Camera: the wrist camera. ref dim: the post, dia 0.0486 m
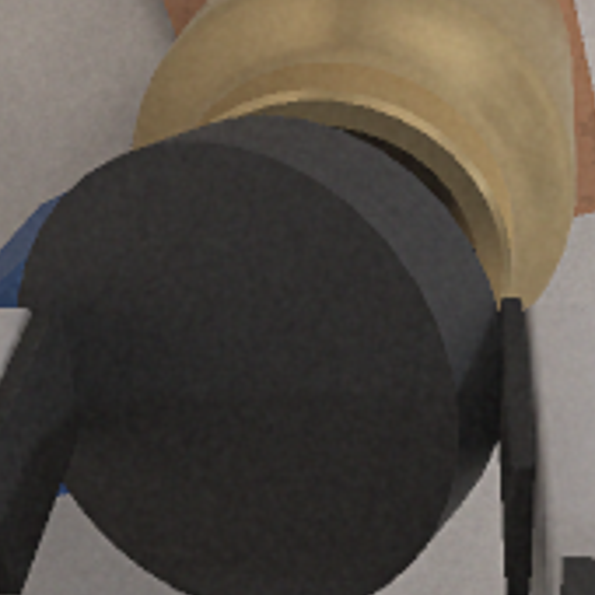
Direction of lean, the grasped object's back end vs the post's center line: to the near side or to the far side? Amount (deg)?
near side, 4 degrees

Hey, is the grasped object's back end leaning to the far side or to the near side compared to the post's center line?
near side

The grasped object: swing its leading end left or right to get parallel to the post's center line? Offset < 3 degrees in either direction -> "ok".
left

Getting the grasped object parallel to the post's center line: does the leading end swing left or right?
left

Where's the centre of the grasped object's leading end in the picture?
[288, 345]

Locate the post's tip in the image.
[326, 267]

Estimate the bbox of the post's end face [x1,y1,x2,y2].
[153, 101, 502, 413]

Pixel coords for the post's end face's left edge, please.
[157, 212]

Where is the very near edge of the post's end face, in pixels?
[377, 110]

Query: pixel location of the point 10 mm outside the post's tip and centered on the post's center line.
[315, 303]

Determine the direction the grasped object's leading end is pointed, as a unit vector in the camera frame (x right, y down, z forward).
[0.40, -0.31, 0.86]

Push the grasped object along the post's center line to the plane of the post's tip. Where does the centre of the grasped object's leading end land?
[317, 258]
